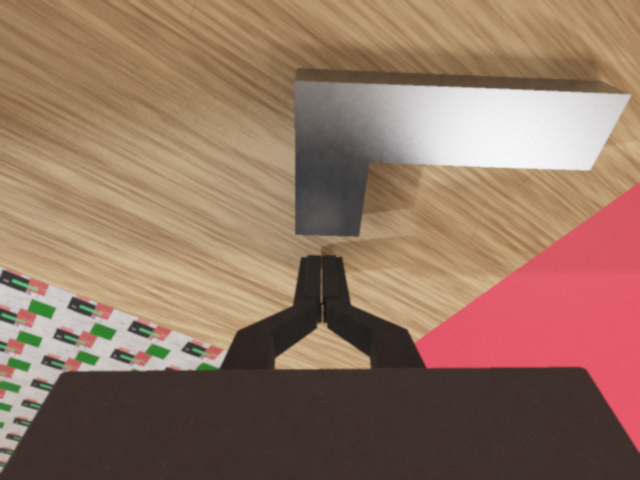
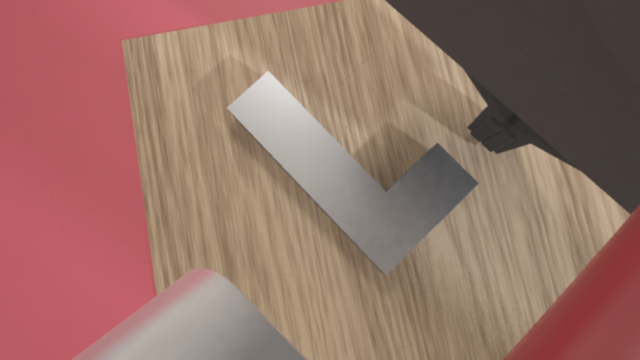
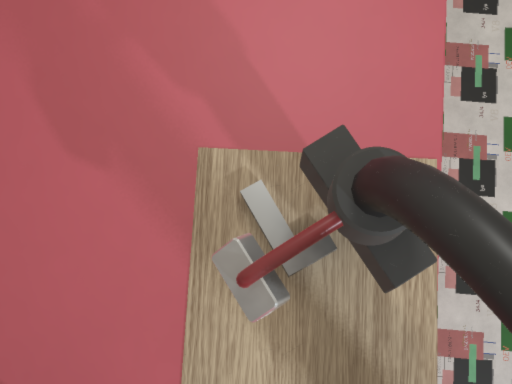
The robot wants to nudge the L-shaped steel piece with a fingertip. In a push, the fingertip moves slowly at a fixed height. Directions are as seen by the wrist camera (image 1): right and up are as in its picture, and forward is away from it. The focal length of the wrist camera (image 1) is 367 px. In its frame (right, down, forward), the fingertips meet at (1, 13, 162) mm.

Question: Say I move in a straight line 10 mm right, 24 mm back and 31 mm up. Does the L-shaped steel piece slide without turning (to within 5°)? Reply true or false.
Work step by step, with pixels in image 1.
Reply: The push goes from (321, 268) to (347, 191).
In image 1, it goes mostly up.
The center of mass is at (416, 139).
The push's line passes left of the center of mass.
Pushing up, left of the center of mass, turns it clockwise.
Answer: false
